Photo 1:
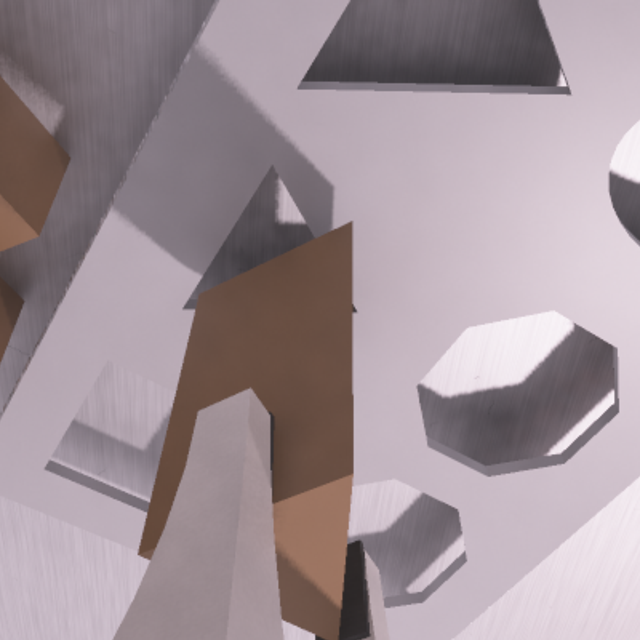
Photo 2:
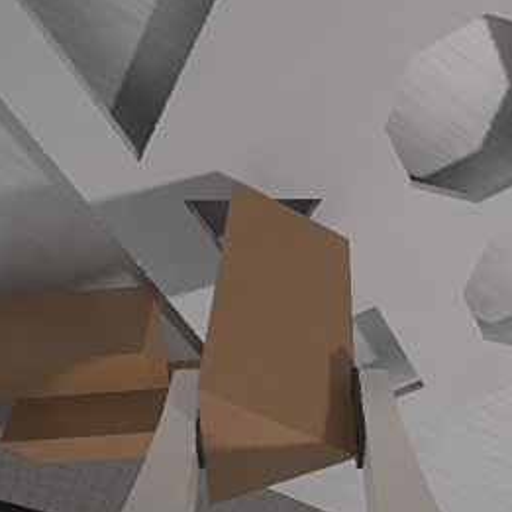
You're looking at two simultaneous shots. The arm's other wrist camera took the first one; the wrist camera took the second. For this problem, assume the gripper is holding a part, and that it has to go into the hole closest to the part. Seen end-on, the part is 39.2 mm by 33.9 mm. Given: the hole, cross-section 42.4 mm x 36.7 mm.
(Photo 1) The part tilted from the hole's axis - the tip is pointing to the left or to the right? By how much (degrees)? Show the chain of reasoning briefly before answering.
Tip at (297, 298)
50 mm back along its center line: (286, 430)
If it were straight, that would be at (297, 436)
The difference has a component of 11.6 px to the left
At about 5.24 px/mm, that's 11.6 / 5.24 = 2.2 mm
Its rear end leans asin(2.2 / 50) = 3° that way, so its tip points to the right
=> Right, 3 deg
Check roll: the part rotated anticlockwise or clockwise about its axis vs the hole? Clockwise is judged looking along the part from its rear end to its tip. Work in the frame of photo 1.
Clockwise
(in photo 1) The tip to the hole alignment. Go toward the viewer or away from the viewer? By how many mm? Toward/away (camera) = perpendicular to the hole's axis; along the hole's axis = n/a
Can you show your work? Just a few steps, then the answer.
Photo 1: tip at (297, 298), hole at (270, 265)
Photo 2: tip at (274, 237), hole at (253, 234)
Let g be the gap along the axis, d the offset away from photo 1's camera, and s the offset to the right in photo 1
s ≈ 6.2 mm
In photo 1 it looks 7.1 mm out along the axis: 0.49 g + 0.87 d - 0.02 s = 7.1
In photo 2 it looks 6.4 mm across the axis (right is positive): 0.9 d + 0.43 s = 6.4
Solving: g = 7.4 mm, d = 4.1 mm
=> Toward, 4.1 mm
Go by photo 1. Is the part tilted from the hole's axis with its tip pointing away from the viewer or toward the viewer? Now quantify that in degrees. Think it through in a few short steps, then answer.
If it were straight, the part would be seen about 31° from end-on
It's seen about 30° from end-on
Its rear end leans 31 - 30 = 1° toward the viewer, so its tip points away from the viewer
=> Away, 1 deg
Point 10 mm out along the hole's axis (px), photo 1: (270, 288)
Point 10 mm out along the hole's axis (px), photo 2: (252, 252)
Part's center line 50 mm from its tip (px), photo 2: (264, 347)
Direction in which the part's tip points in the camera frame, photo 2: [0.06, -0.69, 0.73]
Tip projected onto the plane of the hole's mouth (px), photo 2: (274, 225)
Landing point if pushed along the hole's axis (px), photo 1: (297, 281)
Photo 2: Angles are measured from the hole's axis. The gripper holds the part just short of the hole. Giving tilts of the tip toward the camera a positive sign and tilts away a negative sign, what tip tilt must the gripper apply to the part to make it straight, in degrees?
-2°
